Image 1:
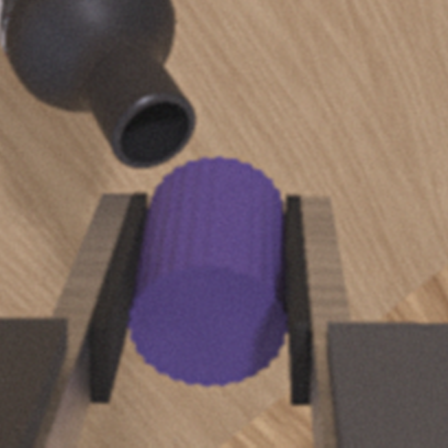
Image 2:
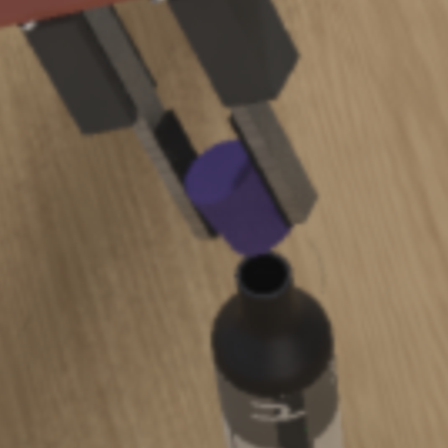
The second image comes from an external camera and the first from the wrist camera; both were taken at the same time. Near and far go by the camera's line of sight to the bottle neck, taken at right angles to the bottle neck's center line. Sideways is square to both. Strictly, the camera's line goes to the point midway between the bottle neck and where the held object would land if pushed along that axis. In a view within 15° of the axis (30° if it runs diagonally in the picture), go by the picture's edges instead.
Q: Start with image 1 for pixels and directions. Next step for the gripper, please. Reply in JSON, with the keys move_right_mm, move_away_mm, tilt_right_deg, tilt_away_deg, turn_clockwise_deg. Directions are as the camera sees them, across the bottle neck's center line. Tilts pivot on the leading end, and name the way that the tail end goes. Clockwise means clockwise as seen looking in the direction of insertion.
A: {"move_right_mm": -1.4, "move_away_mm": 0.6, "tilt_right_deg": 23, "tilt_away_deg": 16, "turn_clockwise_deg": 0}
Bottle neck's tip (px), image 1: [155, 132]
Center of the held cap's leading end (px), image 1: [217, 212]
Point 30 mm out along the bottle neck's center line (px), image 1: [242, 273]
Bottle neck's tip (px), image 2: [263, 274]
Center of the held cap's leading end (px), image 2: [263, 224]
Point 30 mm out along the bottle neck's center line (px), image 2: [254, 204]
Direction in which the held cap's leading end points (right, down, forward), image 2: [0.43, 0.50, 0.76]
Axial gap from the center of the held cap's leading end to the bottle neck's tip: 20.1 mm
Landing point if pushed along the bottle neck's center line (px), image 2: [268, 270]
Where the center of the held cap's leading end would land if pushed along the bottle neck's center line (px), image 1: [161, 125]
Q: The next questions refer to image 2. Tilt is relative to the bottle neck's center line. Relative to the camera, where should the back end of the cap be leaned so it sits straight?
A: Toward the camera
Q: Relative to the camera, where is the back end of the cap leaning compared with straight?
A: Away from the camera
